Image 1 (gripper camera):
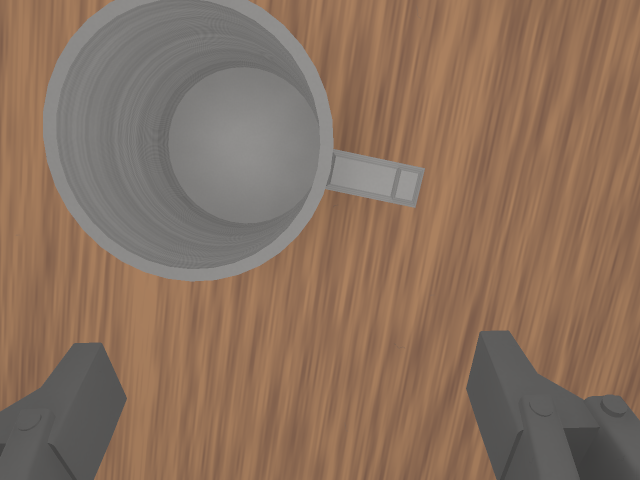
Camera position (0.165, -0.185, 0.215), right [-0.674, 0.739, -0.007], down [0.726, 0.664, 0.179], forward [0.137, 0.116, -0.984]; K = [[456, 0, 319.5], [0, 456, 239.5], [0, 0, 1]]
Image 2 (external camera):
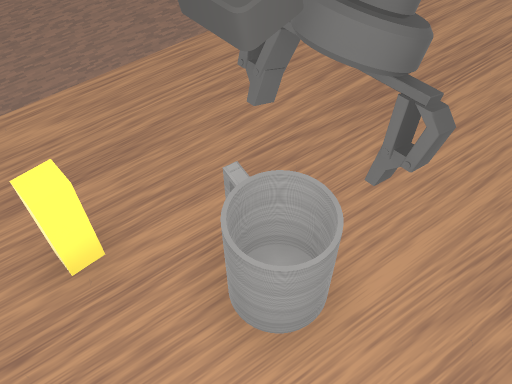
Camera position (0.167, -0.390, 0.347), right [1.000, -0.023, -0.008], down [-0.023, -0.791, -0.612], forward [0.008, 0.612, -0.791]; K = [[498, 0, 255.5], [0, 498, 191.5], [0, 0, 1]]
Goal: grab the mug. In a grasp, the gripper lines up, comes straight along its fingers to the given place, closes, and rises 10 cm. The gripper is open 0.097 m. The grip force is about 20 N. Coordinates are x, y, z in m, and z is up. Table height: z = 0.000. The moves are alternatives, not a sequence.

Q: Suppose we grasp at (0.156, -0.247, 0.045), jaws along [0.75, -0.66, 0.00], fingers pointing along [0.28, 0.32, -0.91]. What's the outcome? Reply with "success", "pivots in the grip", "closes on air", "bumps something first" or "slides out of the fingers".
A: slides out of the fingers

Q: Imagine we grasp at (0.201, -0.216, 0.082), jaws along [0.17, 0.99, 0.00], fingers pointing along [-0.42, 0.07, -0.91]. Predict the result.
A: It's held firmly, and lifts cleanly.

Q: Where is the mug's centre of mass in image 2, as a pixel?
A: (274, 253)

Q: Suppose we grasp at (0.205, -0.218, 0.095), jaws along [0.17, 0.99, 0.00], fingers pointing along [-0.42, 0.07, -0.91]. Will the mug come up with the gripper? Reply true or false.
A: false

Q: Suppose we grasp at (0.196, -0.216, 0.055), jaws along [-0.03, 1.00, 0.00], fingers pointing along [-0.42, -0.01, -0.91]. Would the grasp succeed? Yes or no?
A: Yes

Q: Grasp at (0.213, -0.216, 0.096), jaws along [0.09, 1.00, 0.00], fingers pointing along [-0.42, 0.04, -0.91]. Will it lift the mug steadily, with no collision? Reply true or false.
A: false

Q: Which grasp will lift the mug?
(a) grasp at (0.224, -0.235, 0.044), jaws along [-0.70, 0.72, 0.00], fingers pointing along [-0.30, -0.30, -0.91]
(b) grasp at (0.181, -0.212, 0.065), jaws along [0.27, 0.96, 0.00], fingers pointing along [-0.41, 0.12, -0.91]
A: (b)

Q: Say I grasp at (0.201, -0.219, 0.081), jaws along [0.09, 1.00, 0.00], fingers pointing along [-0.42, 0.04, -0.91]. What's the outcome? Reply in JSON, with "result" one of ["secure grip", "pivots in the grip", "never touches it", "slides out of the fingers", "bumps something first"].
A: {"result": "secure grip"}

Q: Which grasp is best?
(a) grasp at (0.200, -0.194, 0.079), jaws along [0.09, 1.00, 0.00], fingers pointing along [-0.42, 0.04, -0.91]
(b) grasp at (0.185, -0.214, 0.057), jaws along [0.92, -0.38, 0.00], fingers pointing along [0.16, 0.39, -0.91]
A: (b)

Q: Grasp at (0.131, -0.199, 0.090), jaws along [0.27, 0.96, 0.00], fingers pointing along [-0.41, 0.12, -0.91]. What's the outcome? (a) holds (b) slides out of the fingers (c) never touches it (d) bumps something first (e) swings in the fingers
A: c

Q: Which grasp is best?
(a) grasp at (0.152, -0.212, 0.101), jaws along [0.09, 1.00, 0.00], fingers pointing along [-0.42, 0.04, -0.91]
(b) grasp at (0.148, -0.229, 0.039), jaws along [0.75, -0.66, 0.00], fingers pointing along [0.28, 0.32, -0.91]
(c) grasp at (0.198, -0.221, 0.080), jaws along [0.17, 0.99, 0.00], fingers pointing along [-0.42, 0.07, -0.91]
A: (c)
